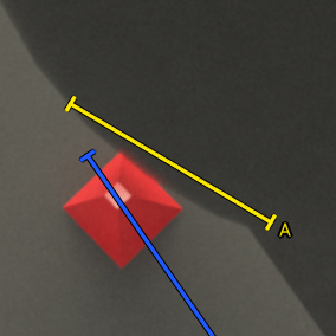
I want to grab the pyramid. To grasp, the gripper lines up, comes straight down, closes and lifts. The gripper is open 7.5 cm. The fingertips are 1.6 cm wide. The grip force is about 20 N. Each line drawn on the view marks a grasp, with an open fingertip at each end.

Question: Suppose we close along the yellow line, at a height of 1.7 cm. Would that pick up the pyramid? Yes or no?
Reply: No
